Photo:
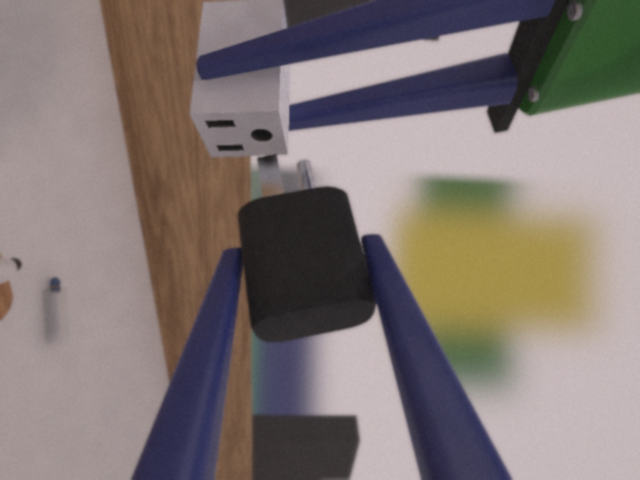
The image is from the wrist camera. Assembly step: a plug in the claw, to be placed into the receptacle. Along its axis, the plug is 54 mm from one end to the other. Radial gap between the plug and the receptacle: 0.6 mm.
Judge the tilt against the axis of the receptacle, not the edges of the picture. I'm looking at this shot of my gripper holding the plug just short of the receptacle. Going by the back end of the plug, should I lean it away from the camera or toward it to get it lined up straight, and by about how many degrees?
Away from the camera, 9.8°

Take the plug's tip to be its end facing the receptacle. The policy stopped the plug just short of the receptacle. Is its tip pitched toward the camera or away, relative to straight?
Its tip is pitched away from the camera.

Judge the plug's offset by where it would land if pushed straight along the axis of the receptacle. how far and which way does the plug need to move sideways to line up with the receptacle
14 mm left

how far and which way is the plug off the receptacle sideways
14 mm right

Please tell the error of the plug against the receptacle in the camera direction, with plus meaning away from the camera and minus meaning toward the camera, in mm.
+10 mm

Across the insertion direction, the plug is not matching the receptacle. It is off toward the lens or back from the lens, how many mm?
Back from the lens, 10 mm.

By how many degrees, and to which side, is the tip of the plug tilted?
9.2° to the left
